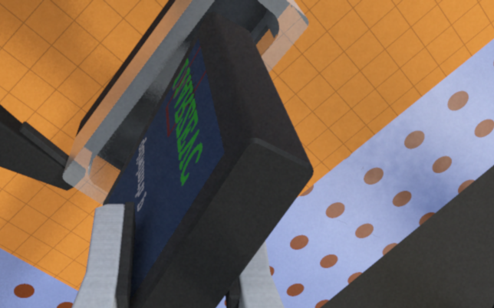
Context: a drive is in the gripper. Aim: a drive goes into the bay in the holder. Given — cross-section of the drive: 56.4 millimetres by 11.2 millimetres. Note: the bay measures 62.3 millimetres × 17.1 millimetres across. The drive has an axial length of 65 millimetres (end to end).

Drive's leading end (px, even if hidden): (171, 125)
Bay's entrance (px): (177, 105)
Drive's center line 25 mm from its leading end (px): (175, 175)
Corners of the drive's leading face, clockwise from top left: (210, 11), (250, 33), (138, 220), (103, 205)
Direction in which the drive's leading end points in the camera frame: [-0.04, -0.55, 0.84]
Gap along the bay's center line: 8 mm
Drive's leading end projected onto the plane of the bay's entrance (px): (171, 113)

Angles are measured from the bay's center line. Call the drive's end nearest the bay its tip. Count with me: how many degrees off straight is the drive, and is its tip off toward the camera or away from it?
2 degrees, toward the camera.

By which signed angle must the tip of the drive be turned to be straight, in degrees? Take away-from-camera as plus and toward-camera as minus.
+2°

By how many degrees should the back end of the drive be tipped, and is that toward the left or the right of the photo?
2°, toward the left.

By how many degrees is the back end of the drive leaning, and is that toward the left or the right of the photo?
2°, toward the right.

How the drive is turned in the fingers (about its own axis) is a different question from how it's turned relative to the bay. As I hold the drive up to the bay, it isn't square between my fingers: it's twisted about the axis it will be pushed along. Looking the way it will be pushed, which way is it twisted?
Clockwise

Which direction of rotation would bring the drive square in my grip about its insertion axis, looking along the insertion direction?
Counterclockwise

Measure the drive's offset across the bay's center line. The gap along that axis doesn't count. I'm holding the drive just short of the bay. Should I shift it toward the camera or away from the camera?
I should shift it toward the camera.

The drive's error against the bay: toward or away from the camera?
Away

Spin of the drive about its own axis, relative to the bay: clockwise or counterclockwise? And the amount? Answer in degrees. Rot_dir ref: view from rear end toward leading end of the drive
9 degrees counterclockwise
